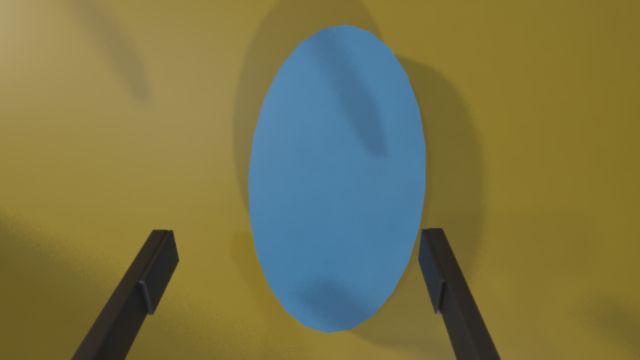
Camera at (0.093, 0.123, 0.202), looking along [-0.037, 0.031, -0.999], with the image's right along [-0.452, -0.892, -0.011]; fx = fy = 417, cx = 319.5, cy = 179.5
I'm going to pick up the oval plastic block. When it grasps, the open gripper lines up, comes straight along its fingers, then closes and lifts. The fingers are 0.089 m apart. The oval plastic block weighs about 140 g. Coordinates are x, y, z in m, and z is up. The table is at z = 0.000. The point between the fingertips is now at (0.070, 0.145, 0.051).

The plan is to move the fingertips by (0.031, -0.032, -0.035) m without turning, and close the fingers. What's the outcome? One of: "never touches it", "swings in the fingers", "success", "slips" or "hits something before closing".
success
